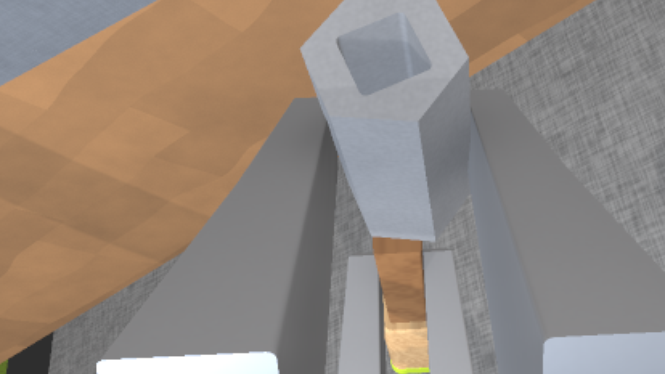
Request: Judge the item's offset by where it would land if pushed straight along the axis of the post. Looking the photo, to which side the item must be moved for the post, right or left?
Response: Left
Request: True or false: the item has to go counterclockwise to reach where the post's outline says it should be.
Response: False.
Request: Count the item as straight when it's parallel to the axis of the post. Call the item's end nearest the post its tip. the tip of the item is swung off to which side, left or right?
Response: right
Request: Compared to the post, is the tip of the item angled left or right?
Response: Right.
